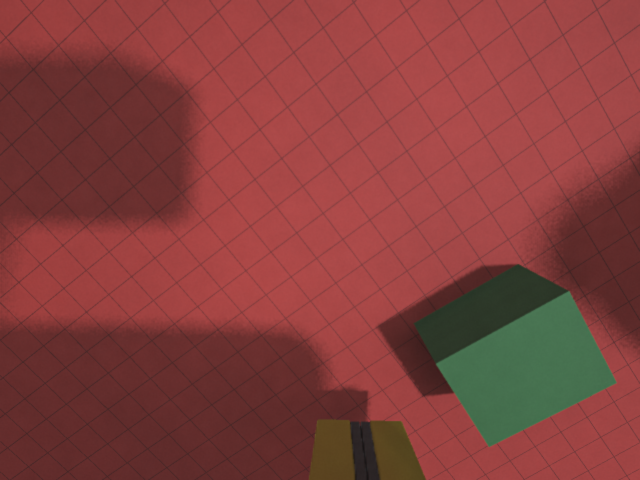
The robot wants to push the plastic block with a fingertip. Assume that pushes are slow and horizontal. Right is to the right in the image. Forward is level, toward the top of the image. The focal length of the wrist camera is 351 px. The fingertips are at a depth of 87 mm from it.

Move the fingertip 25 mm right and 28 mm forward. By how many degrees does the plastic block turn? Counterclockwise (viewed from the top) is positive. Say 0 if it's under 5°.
-35
